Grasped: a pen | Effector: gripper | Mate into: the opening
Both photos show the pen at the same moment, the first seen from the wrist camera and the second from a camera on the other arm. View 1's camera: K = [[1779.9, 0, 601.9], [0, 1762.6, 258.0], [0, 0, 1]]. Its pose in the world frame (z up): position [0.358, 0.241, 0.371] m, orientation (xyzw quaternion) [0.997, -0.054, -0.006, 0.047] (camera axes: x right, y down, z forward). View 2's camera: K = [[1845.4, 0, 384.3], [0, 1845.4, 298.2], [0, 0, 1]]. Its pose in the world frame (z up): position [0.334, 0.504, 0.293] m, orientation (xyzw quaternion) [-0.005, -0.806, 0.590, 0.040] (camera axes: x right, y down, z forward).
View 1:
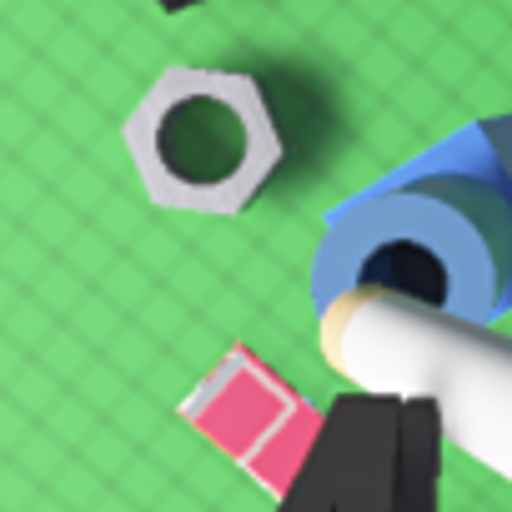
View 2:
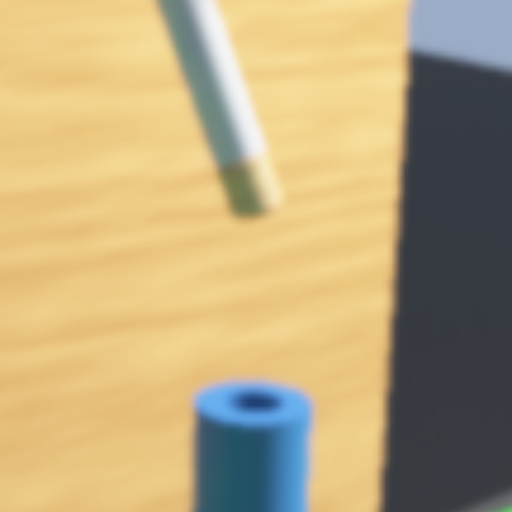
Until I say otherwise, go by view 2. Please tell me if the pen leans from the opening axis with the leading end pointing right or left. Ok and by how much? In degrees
21.1 deg right

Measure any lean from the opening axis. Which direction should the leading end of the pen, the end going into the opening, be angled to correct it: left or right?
left

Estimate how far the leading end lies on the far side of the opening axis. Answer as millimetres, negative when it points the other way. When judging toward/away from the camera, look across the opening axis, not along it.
0.7
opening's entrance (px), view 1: [403, 284]
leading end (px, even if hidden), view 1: [365, 331]
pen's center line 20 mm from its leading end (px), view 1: [425, 361]
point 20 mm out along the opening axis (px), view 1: [377, 307]
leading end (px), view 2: [258, 213]
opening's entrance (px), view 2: [253, 402]
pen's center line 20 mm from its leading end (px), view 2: [216, 94]
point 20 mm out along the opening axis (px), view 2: [258, 284]
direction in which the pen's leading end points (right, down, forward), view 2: [0.31, 0.91, 0.28]
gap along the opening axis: 31.4 mm
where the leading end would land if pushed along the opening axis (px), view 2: [251, 400]
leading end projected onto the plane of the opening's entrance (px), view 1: [407, 290]
